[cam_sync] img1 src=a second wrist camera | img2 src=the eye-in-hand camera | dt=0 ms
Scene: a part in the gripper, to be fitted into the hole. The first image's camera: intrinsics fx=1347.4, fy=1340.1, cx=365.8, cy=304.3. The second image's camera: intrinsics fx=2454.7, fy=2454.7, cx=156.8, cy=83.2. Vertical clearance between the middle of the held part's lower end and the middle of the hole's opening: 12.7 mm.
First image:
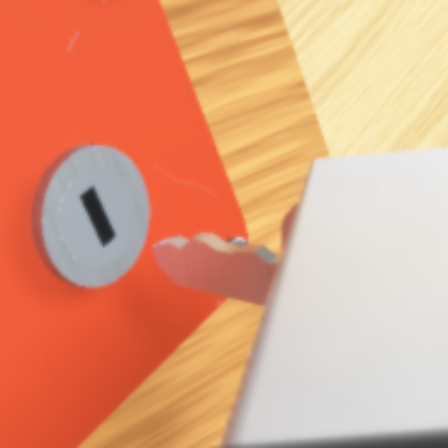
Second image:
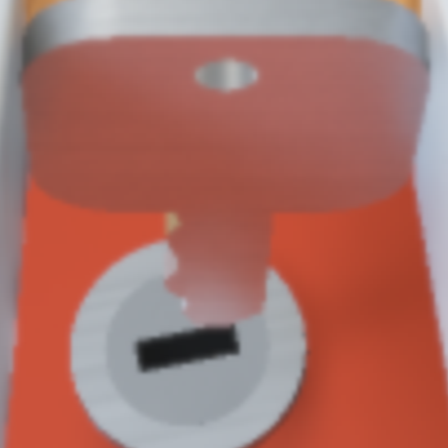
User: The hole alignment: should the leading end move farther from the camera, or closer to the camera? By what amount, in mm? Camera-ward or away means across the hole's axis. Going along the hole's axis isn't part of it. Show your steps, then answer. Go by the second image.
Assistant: The second image: leading end at [212, 313], hole at [187, 347]
The first image: leading end at [159, 251], hole at [97, 216]
Let g be the gap along the axis, d the offset away from the second image's camera, and s the offset to the right in the second image
s ≈ 2.6 mm
In the second image it looks 2.1 mm out along the axis: 0.35 g + 0.94 d - 0.02 s = 2.1
In the first image it looks 8.5 mm out along the axis: 0.68 g + 0.56 d + 0.48 s = 8.5
Solving: g = 12.7 mm, d = -2.4 mm
So: farther, 2.4 mm

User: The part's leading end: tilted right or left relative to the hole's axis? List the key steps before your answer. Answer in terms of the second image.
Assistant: Leading end at [212, 313]
30 mm back along its center line: [221, 145]
If it were straight, that would be at [177, 156]
The difference has a component of 44.5 px right
At about 14.69 px/mm, that's 44.5 / 14.69 = 3.0 mm
Its tail end leans asin(3.0 / 30) = 6° that way, so its leading end points left
So: left

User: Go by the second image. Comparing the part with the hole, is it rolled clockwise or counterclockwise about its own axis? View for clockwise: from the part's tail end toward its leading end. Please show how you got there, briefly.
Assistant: Across its leading end, its midline runs from [197, 313] to [227, 313]
Matched to the hole, that would run from [197, 315] to [226, 310]
So it's rolled about 10° clockwise
So: clockwise
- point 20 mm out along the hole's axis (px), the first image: [203, 229]
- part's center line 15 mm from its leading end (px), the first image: [247, 271]
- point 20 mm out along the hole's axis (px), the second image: [164, 257]
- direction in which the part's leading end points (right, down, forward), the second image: [0.00, 0.46, 0.89]
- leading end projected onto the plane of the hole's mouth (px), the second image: [224, 367]
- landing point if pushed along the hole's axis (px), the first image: [94, 242]
